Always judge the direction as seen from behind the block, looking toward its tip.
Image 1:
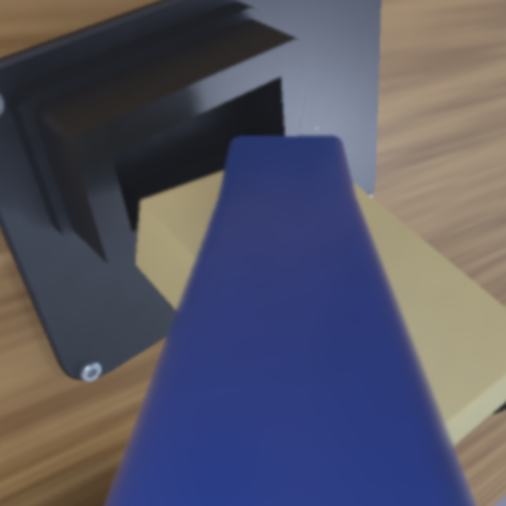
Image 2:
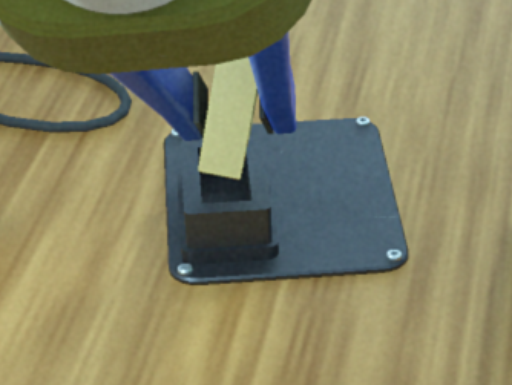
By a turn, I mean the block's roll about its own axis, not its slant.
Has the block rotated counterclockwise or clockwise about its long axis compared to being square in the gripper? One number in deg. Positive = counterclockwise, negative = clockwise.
0
